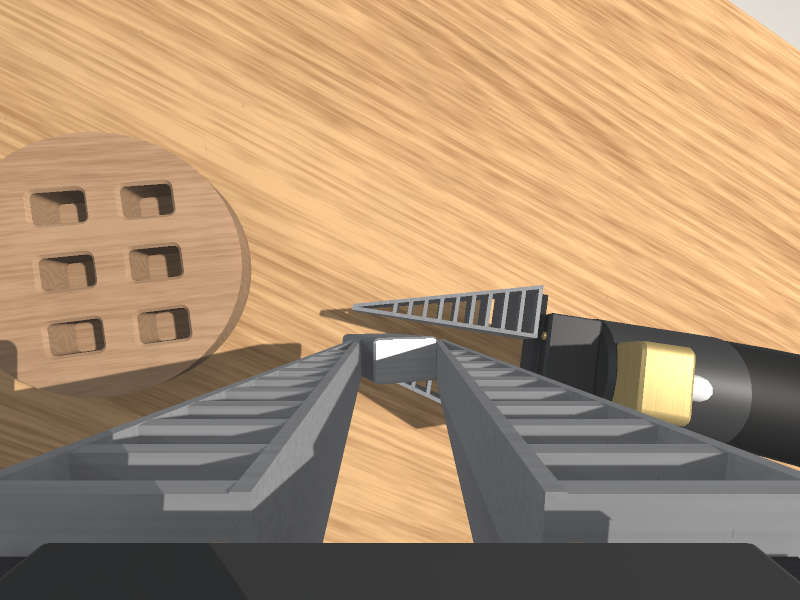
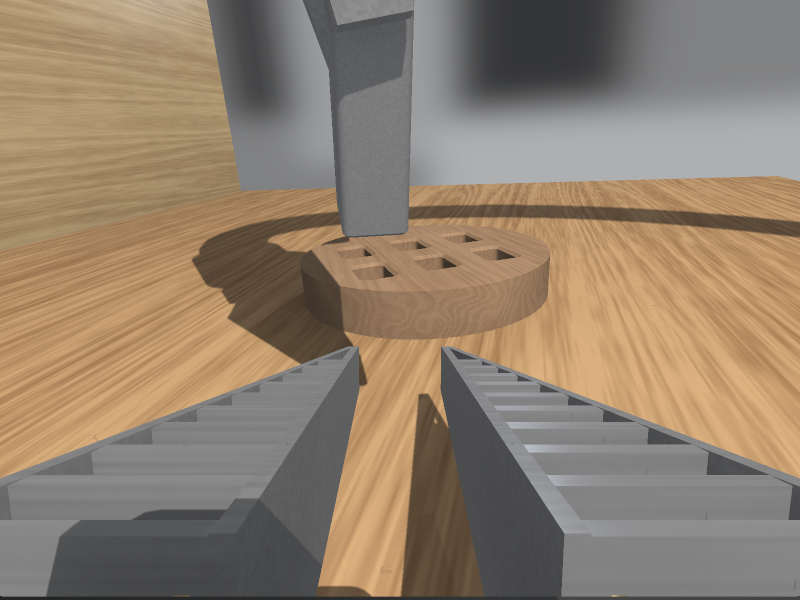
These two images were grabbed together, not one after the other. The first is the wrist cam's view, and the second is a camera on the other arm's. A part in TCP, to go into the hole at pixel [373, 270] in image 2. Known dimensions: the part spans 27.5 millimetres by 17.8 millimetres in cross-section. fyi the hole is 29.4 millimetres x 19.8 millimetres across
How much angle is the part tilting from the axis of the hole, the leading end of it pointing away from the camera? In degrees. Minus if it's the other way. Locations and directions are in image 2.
11
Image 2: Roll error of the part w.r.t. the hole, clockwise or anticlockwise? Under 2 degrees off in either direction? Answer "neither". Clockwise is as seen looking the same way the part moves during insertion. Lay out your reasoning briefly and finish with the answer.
Across its leading end, its midline runs from [342, 219] to [397, 216]
Matched to the hole, that would run from [343, 221] to [396, 215]
So it's rolled about 8° clockwise
Answer: clockwise
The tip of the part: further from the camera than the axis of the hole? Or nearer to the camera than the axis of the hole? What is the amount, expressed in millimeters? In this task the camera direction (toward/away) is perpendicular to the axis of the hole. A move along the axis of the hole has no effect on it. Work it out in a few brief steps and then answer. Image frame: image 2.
Image 2: leading end at [370, 218], hole at [373, 270]
Image 1: leading end at [367, 350], hole at [162, 325]
Let g be the gap along the axis, d the offset away from image 2's camera, and s the offset to the right in image 2
s ≈ 0.6 mm
In image 2 it looks 15.2 mm out along the axis: 0.96 g + 0.29 d = 15.2
In image 1 it looks -91.4 mm out along the axis: 0.4 g + 0.9 d - 0.18 s = -91.4
Solving: g = 53.7 mm, d = -125.3 mm
Answer: 125.3 mm nearer
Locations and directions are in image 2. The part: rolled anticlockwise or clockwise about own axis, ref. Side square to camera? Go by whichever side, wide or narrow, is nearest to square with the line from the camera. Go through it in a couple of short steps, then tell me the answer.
Across its leading end, its midline runs from [342, 219] to [397, 216]
Square to the camera, that would run from [342, 218] to [398, 218]
So it's rolled about 7° anticlockwise
Answer: anticlockwise
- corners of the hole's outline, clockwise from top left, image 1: [134, 313], [185, 307], [189, 337], [139, 344]
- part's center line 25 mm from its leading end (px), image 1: [382, 353]
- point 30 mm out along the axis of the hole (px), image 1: [136, 328]
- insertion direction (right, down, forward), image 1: [-0.16, 0.02, 0.99]
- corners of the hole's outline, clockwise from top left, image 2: [351, 266], [382, 262], [396, 274], [362, 280]
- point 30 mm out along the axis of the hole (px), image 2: [368, 220]
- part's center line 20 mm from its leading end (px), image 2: [368, 148]
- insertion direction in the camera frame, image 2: [0.06, 0.93, 0.36]
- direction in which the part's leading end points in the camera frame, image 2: [-0.01, 0.85, 0.53]
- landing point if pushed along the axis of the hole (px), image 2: [383, 378]
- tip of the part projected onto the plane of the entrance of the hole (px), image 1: [361, 341]
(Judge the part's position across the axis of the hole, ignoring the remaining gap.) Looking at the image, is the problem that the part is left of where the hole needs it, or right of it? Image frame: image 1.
It's right of it.
